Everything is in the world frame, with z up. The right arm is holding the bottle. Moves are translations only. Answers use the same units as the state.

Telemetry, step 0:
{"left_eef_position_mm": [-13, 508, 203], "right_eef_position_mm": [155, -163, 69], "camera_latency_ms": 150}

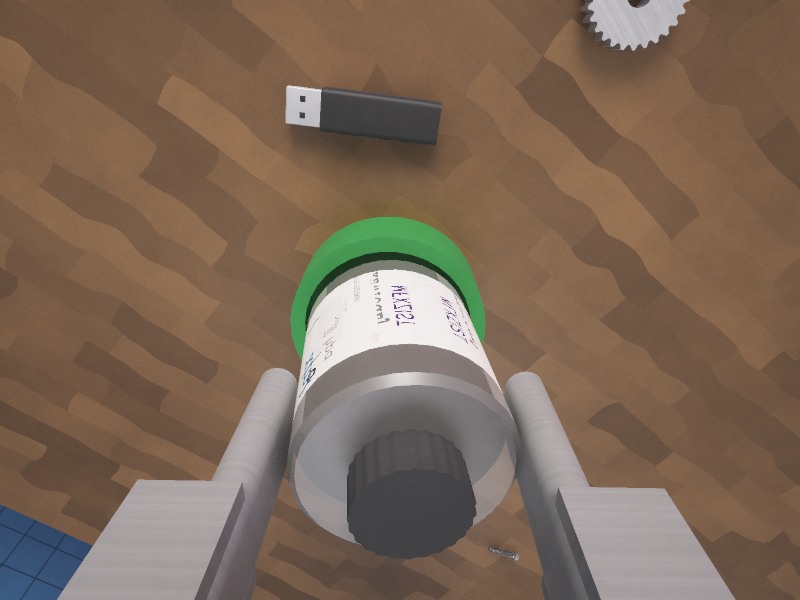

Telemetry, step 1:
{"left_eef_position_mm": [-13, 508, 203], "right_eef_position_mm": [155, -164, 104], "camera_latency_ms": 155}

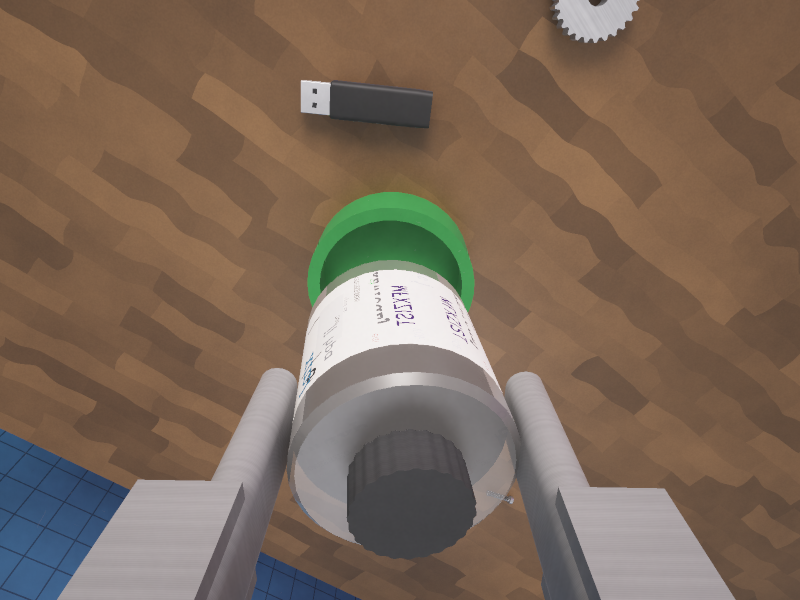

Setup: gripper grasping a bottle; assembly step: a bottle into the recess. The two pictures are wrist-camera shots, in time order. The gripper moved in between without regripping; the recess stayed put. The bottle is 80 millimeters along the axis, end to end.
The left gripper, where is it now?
[-13, 508, 203]
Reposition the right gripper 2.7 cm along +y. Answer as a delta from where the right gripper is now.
[0, 27, 0]
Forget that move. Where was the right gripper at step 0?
[155, -163, 69]
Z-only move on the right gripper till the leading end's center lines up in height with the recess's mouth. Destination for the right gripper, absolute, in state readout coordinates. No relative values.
[155, -164, 65]
